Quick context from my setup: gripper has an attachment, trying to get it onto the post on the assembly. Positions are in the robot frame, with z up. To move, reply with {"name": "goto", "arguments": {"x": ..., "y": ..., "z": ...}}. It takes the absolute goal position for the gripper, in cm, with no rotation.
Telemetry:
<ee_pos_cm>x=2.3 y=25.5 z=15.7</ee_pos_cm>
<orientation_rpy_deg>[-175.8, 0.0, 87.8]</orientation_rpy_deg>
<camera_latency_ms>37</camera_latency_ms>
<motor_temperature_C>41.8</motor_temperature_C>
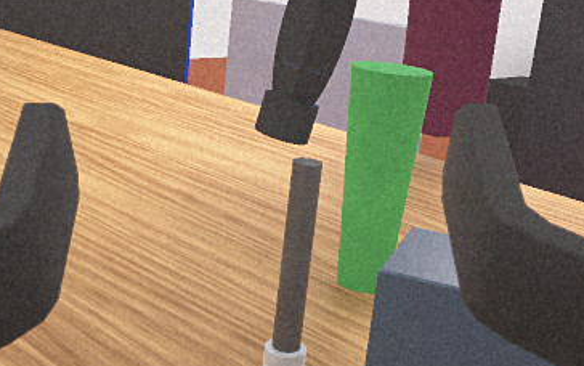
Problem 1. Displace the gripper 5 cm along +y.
{"name": "goto", "arguments": {"x": 2.3, "y": 30.5, "z": 15.7}}
